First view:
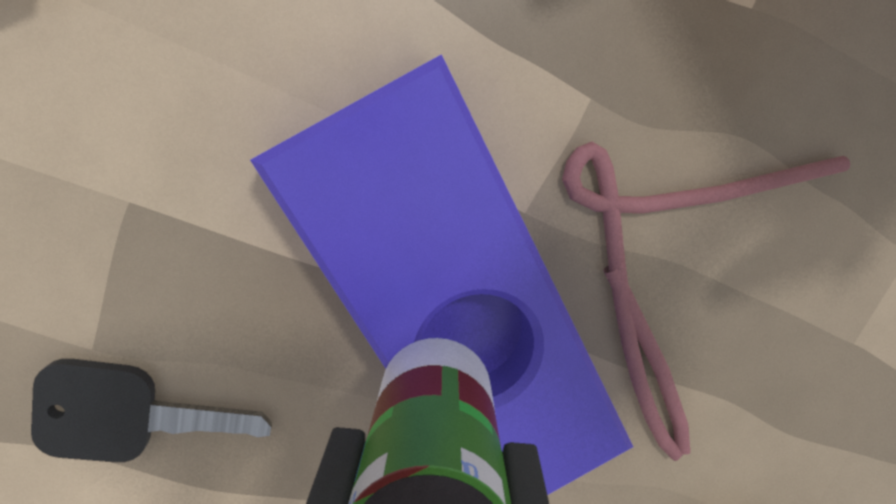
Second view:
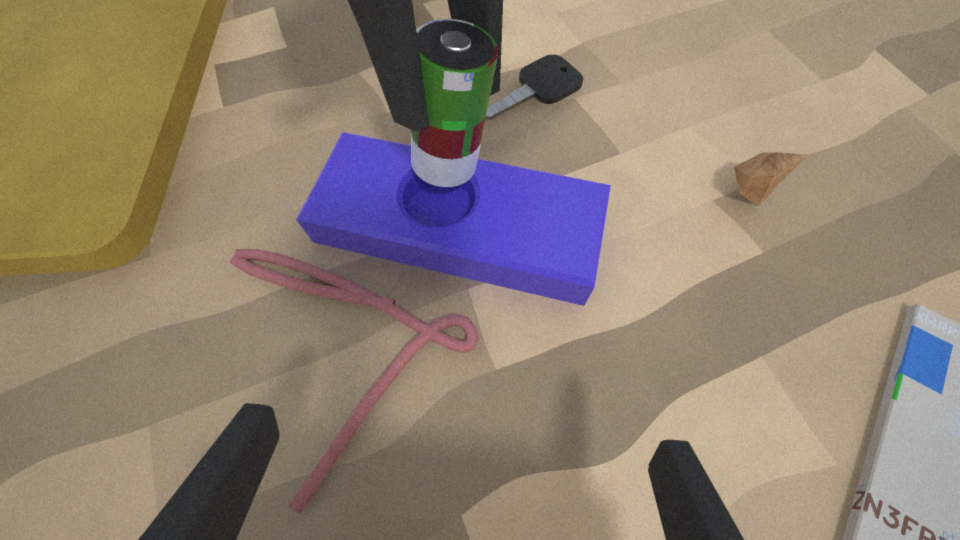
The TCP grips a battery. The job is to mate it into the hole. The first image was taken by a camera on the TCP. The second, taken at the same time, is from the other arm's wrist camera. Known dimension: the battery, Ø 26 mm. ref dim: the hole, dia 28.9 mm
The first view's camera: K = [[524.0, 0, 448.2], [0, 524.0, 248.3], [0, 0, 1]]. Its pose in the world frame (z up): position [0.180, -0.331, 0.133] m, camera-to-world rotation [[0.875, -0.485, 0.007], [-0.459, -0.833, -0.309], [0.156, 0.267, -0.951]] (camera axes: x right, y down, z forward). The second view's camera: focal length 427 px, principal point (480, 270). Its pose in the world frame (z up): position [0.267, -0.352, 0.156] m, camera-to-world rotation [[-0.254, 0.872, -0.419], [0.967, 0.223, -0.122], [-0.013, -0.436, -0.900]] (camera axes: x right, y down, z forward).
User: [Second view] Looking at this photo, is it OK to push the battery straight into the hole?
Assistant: No. Swing the battery's tail end 9 deg left and 2 deg closer to the camera, pivoting on its leading end. Shift the battery 3.9 mm left and 12.8 mm closer to the camera. Then guide it straight in.
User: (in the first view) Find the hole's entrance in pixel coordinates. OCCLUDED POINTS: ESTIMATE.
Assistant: (479, 352)
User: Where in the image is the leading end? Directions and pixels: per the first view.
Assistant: (436, 388)
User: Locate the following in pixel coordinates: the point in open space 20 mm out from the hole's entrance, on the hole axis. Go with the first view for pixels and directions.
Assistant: (499, 396)
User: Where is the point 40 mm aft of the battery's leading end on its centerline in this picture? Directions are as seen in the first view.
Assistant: (430, 500)
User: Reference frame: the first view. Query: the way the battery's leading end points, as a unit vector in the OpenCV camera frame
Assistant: [0.00, -0.20, 0.98]
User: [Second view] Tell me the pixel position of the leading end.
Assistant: (443, 162)
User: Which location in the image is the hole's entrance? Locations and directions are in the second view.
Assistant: (438, 192)
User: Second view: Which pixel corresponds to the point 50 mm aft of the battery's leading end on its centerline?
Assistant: (455, 43)
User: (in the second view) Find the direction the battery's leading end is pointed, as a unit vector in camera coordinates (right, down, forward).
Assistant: [-0.14, 0.49, 0.86]
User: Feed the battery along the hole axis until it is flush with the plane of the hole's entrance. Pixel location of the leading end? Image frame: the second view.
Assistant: (444, 165)
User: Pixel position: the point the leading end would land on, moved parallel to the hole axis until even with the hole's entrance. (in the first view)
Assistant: (434, 384)
